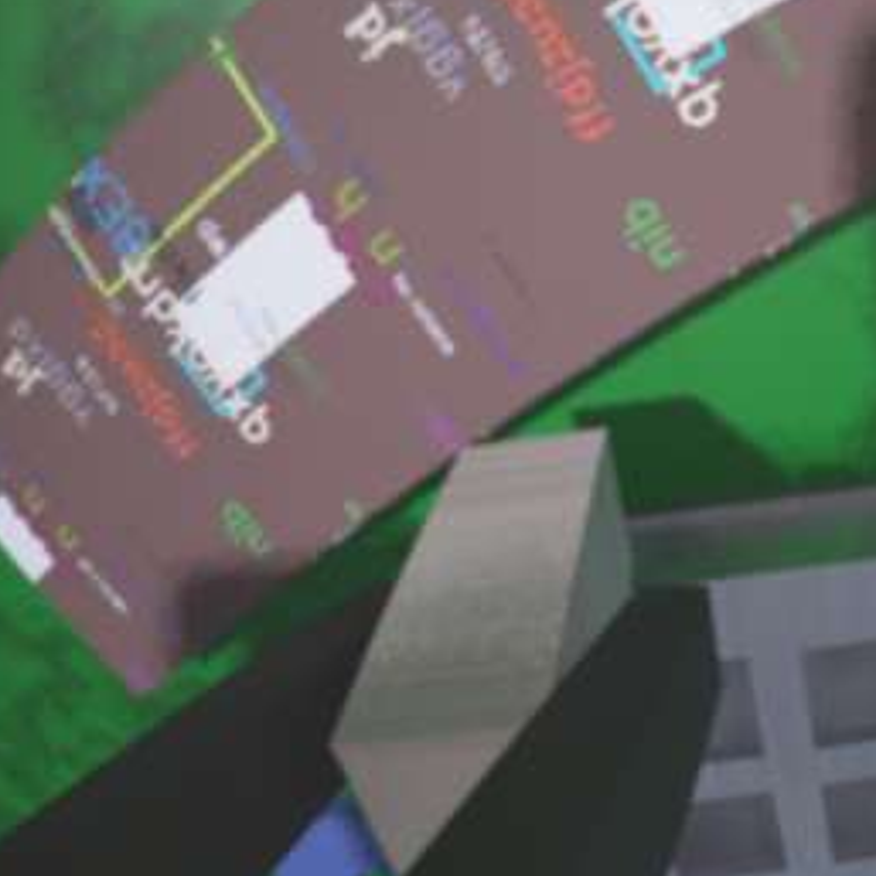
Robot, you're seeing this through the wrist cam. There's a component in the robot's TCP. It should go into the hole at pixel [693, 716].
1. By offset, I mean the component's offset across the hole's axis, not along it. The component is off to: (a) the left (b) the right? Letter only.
a
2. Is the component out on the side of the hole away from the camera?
No
